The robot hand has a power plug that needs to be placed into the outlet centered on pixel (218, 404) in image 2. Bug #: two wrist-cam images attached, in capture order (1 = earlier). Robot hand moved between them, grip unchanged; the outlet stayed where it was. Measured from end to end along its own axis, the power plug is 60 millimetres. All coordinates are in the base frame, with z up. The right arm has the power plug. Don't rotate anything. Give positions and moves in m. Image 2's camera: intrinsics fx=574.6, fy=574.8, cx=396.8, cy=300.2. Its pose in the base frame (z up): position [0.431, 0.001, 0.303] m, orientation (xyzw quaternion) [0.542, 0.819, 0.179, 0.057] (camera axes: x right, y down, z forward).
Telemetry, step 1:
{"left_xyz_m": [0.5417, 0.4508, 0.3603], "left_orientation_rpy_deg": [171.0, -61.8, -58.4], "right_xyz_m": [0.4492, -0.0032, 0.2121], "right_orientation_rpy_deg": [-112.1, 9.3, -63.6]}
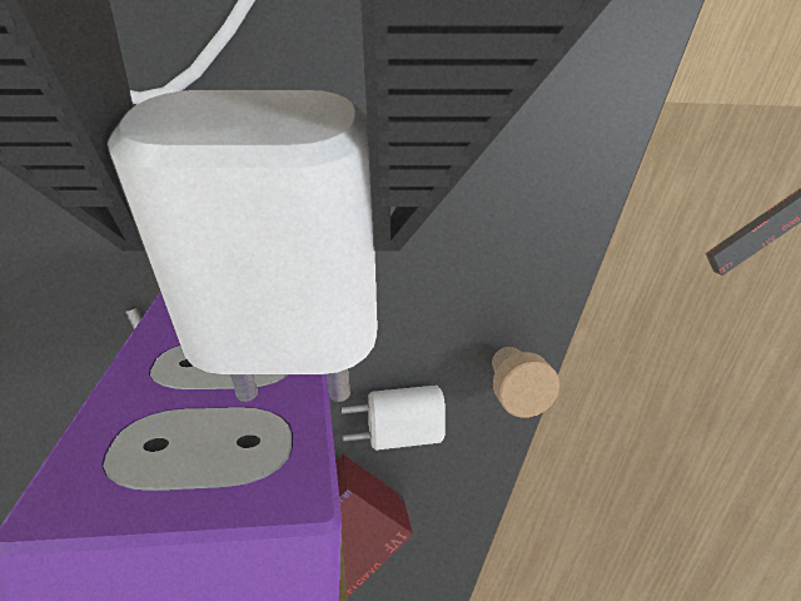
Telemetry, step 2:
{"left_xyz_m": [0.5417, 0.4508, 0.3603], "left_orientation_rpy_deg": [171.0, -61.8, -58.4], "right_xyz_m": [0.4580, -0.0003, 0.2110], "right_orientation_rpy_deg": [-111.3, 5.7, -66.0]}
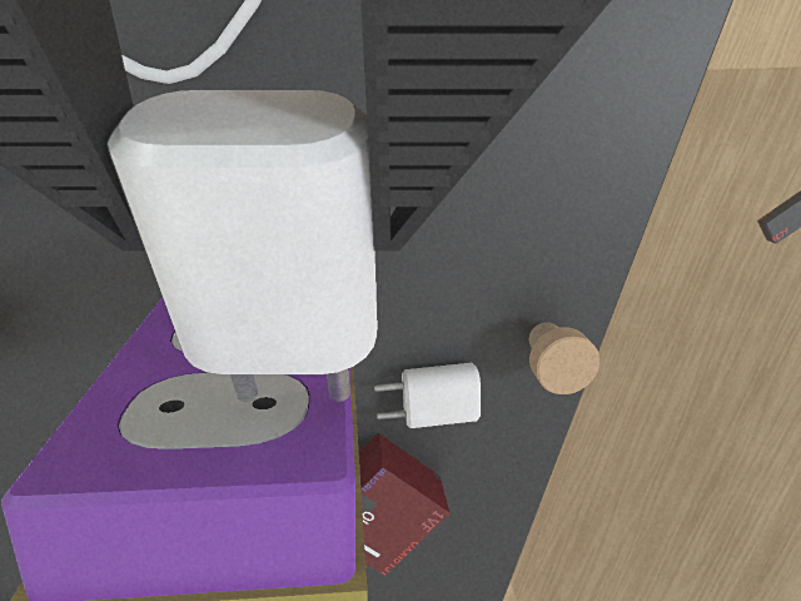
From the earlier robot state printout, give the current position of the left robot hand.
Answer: [0.5417, 0.4508, 0.3603]
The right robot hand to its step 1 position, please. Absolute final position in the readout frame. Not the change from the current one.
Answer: [0.4492, -0.0032, 0.2121]
